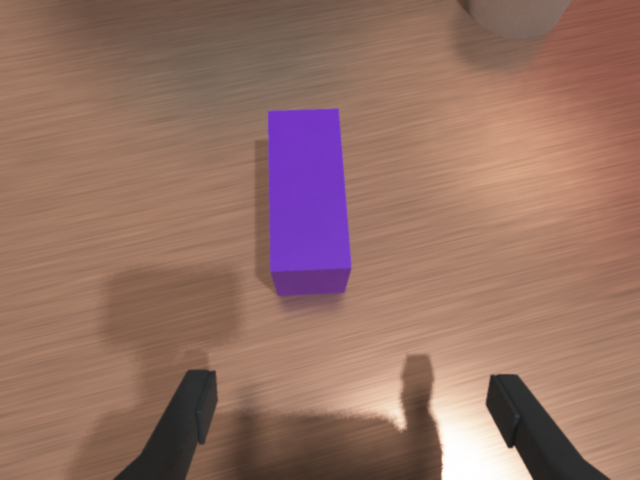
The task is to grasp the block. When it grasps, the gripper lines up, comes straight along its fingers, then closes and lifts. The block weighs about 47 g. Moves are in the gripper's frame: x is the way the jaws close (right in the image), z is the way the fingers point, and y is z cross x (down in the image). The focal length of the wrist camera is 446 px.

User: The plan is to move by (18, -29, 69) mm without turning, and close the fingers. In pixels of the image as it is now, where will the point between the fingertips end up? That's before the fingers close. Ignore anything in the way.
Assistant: (389, 213)

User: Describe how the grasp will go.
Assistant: A finger hits the block on the way in.

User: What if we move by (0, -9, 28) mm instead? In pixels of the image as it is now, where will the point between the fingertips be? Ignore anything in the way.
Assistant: (347, 307)

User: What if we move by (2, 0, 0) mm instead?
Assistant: (361, 387)

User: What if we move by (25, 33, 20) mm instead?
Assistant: (417, 433)

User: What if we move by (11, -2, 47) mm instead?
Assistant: (374, 300)

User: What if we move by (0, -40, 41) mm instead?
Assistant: (349, 201)

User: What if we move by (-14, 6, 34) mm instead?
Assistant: (303, 336)
